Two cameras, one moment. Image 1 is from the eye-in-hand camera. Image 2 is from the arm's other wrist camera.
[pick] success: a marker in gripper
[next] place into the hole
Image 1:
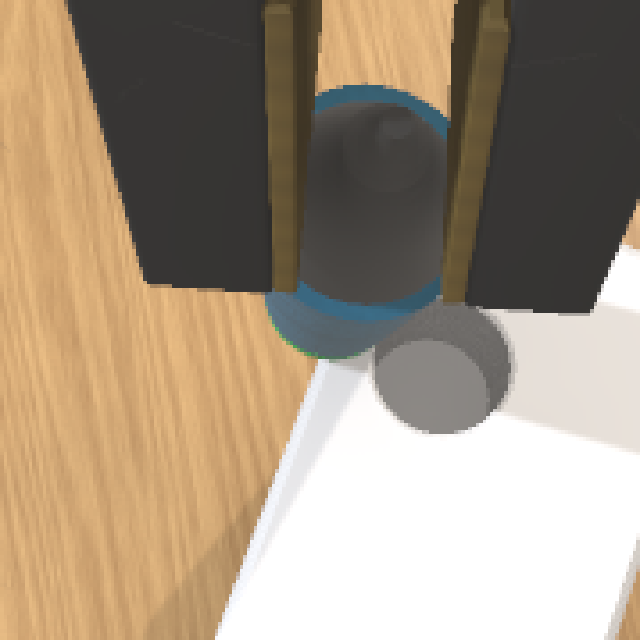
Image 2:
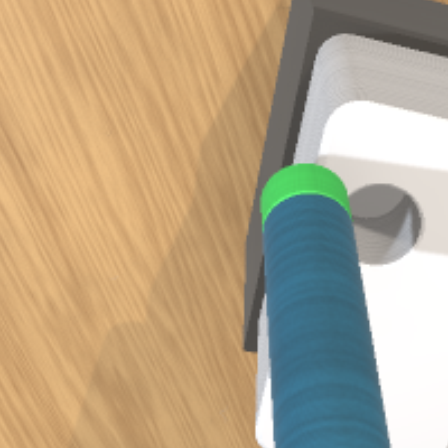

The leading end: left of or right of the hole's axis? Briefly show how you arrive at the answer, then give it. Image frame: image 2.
Leading end at (304, 199), hole at (378, 227)
Gap along the axis ≈ 2.2 mm
Pushed straight in, it lands at (304, 195)
Its miss has a component of 69.1 px left
Scale that way ≈ 4.97 px/mm
Offset = 69.1 / 4.97 = 13.9 mm
So: left

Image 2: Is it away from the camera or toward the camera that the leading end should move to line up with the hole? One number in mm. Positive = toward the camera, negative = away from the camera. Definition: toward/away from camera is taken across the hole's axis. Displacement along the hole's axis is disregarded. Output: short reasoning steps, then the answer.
Image 2: leading end at (304, 199), hole at (378, 227)
Image 1: leading end at (332, 293), hole at (442, 365)
Let g be the gap along the axis, d the offset away from image 2's camera, and s the offset to the right in image 2
s ≈ -13.9 mm
In image 2 it looks -8.3 mm out along the axis: 0.42 g + 0.9 d + 0.07 s = -8.3
In image 1 it looks 3.0 mm out along the axis: 0.22 g - 0.89 d + 0.4 s = 3.0
Solving: g = 2.1 mm, d = -9.1 mm
So: -9.1

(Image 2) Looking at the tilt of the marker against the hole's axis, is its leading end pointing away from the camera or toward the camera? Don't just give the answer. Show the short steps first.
If it were straight, the marker would be seen about 23° from end-on
It's seen about 33° from end-on
Its rear end leans 33 - 23 = 10° away from the camera, so its leading end points toward the camera
So: toward
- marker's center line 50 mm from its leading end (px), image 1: (348, 251)
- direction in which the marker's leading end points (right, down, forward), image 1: [-0.09, -0.01, 1.00]
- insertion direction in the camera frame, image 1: [-0.07, 0.16, 0.98]
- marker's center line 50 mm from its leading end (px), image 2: (323, 371)
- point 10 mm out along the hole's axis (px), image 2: (382, 249)
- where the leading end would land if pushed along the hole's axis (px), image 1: (332, 297)
